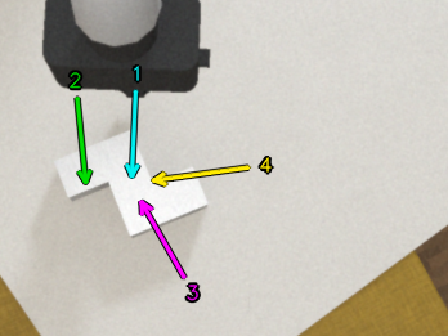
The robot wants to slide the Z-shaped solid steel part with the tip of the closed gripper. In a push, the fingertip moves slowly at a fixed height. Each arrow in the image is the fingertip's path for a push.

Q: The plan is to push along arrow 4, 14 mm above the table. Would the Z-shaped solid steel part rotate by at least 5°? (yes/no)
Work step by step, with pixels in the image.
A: The push goes from [247, 167] to [154, 180].
In the image, it goes mostly left.
The center of mass is at [131, 184].
The push's line passes through the center of mass.
Pushing left, through the center of mass, slides it with almost no turn.
Answer: no
